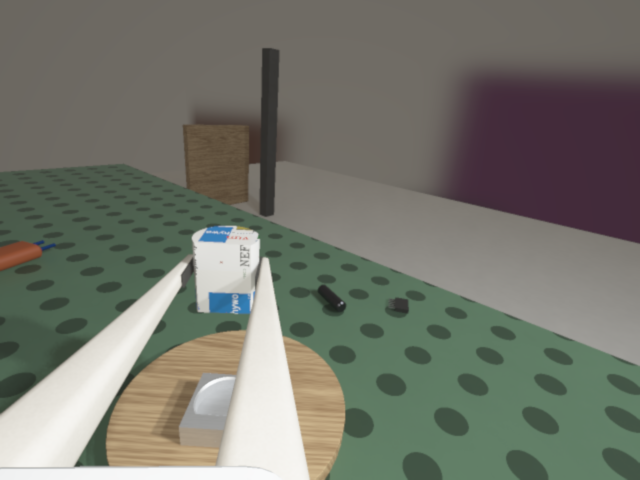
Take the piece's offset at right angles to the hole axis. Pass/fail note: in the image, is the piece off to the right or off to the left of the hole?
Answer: Off to the right
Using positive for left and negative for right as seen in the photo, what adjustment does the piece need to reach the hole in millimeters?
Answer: +2 mm
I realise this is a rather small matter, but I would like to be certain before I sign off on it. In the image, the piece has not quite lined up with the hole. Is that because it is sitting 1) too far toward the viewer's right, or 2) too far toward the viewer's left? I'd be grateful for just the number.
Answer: 1
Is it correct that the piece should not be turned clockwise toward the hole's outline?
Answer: No
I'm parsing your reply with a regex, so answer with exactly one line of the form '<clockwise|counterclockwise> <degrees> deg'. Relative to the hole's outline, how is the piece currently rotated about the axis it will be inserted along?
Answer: counterclockwise 4 deg
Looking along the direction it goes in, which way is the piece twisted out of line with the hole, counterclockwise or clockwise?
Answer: It's twisted 4° counterclockwise out of line.
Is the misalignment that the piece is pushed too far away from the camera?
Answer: Yes
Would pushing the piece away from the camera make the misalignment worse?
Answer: Yes
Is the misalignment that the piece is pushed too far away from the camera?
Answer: Yes
